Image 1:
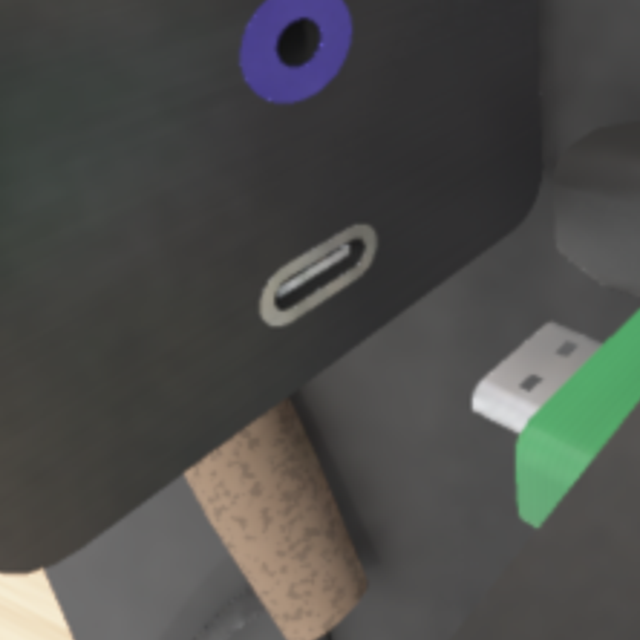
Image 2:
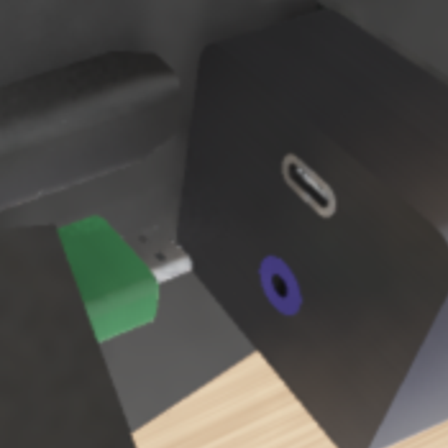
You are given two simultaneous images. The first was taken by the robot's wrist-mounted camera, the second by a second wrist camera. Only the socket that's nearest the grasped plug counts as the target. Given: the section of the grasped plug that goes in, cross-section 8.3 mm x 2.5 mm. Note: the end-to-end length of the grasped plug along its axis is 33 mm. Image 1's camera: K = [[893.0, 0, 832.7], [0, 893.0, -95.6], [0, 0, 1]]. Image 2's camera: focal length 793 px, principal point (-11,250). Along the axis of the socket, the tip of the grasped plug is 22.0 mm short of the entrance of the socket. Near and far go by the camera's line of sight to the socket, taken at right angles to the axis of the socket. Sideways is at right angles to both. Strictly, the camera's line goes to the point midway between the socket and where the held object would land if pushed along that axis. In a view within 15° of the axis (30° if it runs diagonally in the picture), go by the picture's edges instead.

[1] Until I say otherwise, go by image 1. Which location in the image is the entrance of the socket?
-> (321,272)
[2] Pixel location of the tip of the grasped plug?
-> (514,363)
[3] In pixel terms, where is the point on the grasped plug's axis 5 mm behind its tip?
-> (568,388)
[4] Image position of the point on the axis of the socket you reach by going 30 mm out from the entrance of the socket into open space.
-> (623,375)
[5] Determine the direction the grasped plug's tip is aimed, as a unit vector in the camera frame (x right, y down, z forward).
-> [-0.90, -0.15, 0.40]
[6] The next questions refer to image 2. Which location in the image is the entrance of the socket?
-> (308,185)
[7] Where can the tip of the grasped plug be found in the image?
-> (172,246)
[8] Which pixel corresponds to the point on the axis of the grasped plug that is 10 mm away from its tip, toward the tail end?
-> (105,273)
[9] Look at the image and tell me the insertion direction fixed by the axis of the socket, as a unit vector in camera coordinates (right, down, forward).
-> [0.93, -0.32, 0.21]
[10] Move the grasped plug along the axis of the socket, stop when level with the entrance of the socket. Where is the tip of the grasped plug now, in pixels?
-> (318,194)
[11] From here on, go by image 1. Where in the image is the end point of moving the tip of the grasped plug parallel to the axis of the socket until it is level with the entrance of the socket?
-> (298,287)
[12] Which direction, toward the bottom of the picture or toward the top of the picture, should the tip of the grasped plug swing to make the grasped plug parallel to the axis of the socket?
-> down
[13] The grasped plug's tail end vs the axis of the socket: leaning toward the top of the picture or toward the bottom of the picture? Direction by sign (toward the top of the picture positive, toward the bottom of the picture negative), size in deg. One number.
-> -4
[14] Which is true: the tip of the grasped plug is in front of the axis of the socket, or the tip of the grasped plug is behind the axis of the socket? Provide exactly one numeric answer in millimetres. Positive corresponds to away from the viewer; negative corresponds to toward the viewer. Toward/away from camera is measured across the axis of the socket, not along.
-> -1.5
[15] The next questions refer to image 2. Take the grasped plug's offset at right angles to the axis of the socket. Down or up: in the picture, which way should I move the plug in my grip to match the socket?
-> up
